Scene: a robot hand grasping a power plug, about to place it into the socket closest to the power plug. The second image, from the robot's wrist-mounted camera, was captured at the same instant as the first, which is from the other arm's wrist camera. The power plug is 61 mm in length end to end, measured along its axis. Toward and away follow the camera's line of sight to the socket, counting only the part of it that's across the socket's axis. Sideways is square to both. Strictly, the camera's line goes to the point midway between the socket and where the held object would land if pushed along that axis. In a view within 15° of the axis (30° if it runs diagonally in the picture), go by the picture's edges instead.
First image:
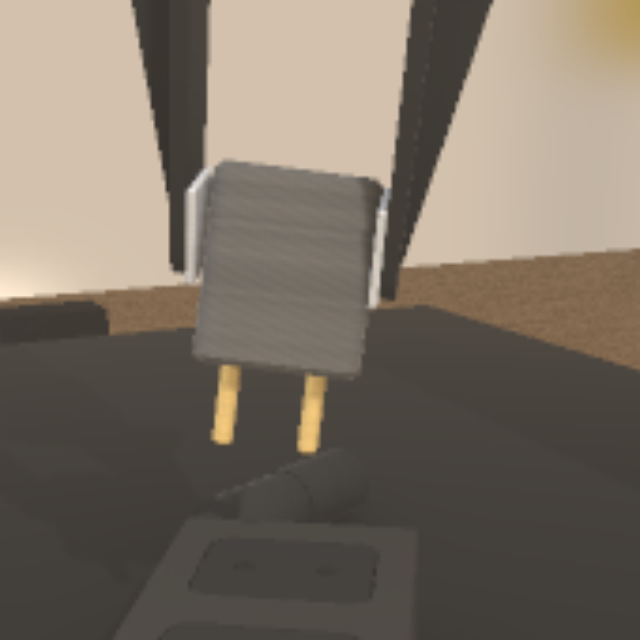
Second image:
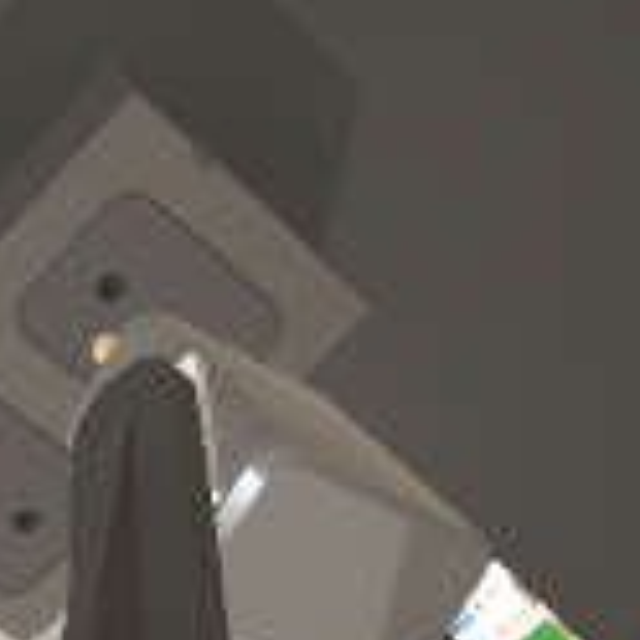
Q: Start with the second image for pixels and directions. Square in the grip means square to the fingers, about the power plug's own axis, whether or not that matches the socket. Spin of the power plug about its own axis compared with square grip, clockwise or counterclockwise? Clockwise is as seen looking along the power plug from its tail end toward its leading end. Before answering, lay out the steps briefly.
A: Across its leading end, its midline runs from (151, 384) to (165, 361)
Square in the fingers, that would run from (149, 383) to (167, 362)
So it's rolled about 10° counterclockwise
So: counterclockwise
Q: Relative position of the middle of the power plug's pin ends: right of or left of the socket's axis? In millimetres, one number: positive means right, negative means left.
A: -2.1
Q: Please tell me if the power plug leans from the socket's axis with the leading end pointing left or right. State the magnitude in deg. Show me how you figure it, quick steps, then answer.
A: Leading end at (158, 372)
50 mm back along its center line: (303, 537)
If it were straight, that would be at (225, 559)
The difference has a component of 80.8 px right
At about 8.96 px/mm, that's 80.8 / 8.96 = 9.0 mm
Its tail end leans asin(9.0 / 50) = 10° that way, so its leading end points left
So: 10° left
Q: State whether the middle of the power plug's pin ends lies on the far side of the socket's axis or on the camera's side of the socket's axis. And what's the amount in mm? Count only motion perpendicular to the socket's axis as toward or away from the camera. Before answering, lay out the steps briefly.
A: The second image: leading end at (158, 372), socket at (152, 321)
The first image: leading end at (264, 447), socket at (286, 568)
Let g be the gap along the axis, d the offset away from the second image's camera, and s the offset to the right in the second image
s ≈ -2.1 mm
In the second image it looks 7.5 mm out along the axis: 0.4 g + 0.92 d + 0.01 s = 7.5
In the first image it looks 26.4 mm out along the axis: 0.91 g - 0.24 d + 0.34 s = 26.4
Solving: g = 28.7 mm, d = -4.3 mm
So: 4.3 mm to the camera's side
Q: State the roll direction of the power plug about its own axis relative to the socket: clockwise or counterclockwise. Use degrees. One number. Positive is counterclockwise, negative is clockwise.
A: +10
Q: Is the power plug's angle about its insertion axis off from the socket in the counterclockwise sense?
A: Yes.
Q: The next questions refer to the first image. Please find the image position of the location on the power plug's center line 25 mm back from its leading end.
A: (278, 336)
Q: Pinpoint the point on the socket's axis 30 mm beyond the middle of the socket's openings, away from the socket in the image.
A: (285, 442)
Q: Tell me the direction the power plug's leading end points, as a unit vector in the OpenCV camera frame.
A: [-0.12, 0.99, 0.09]
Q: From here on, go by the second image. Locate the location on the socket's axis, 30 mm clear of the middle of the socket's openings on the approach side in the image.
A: (181, 395)
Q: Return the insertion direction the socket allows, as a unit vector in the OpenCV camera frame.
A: [-0.08, -0.47, 0.88]
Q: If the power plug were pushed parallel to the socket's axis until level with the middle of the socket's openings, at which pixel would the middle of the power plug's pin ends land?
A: (132, 304)
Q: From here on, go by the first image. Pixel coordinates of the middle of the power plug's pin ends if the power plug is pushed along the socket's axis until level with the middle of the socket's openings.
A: (265, 567)
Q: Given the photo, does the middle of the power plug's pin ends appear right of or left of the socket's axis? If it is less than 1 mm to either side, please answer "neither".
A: left
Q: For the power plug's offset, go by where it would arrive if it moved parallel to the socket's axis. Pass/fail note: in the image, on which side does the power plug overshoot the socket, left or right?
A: Left
